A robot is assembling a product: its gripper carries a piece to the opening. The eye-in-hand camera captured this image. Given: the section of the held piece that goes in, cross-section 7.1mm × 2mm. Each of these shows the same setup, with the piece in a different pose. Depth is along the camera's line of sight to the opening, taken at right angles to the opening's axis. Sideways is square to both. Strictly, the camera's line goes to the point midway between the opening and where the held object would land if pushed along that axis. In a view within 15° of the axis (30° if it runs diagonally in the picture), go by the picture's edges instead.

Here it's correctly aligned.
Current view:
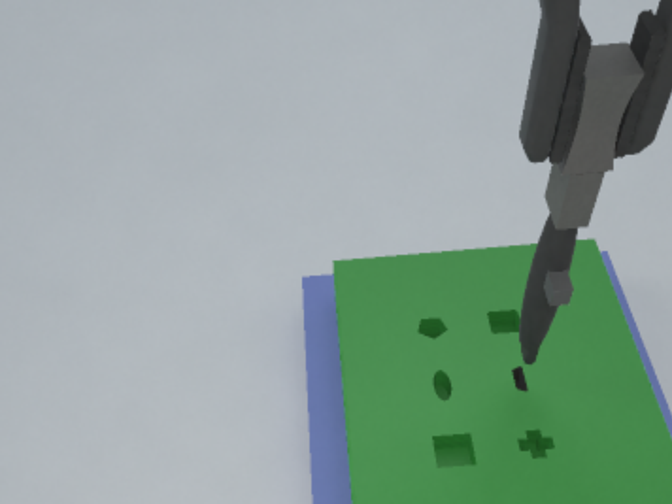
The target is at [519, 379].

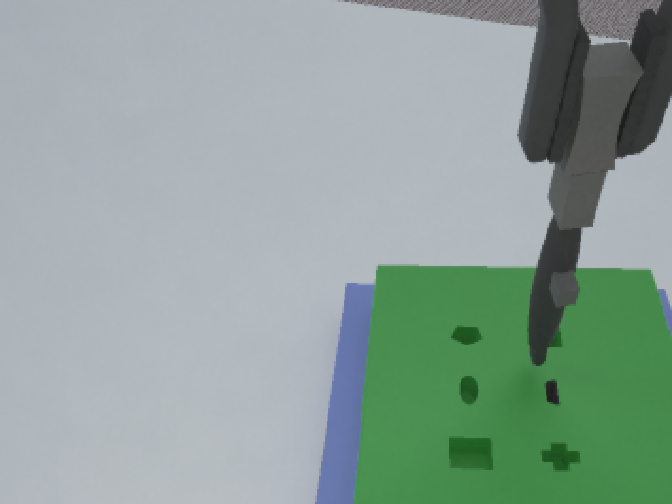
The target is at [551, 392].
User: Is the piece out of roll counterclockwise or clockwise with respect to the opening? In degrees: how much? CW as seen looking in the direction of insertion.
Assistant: 8 degrees counterclockwise

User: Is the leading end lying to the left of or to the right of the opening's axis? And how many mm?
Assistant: 5 mm left

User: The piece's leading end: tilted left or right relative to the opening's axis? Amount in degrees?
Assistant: 1 degree right

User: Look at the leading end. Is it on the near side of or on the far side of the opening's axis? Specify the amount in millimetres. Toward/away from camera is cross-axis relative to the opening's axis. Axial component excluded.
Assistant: 6 mm to the far side

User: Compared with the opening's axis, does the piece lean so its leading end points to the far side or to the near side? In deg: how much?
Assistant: 6 degrees to the far side

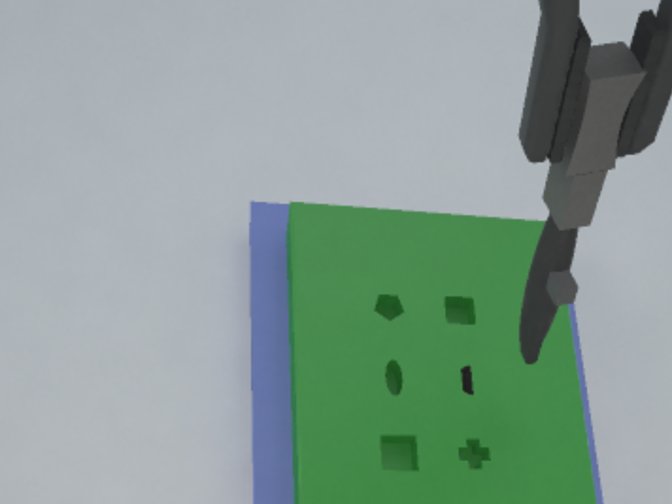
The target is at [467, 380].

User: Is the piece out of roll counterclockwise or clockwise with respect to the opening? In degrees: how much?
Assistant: 6 degrees counterclockwise

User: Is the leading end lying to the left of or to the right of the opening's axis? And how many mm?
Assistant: 7 mm right

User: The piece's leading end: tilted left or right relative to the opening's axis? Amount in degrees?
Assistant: 19 degrees right

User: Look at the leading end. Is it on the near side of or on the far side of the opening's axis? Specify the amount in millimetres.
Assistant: 6 mm to the far side

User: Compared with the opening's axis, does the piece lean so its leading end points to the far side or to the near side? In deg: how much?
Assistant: 5 degrees to the near side

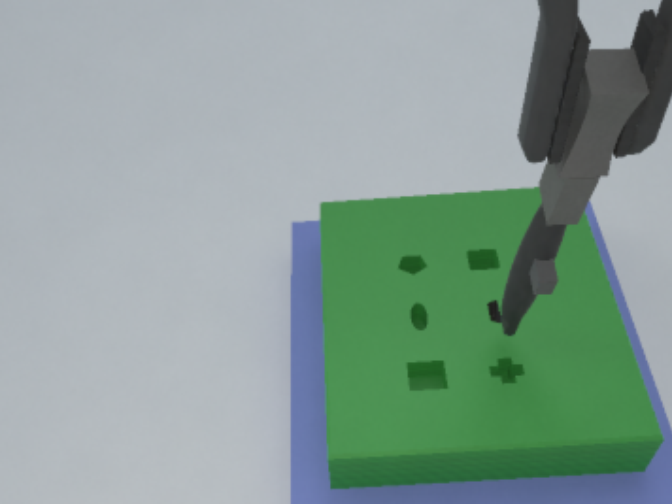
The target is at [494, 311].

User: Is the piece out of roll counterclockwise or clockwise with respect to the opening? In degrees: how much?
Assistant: 1 degree counterclockwise

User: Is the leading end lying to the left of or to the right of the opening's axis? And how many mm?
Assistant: 3 mm right

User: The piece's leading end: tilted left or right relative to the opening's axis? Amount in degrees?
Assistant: 7 degrees left

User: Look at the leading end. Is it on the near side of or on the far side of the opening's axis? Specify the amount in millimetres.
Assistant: 8 mm to the near side

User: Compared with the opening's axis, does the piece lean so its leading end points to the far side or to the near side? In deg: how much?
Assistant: 9 degrees to the far side
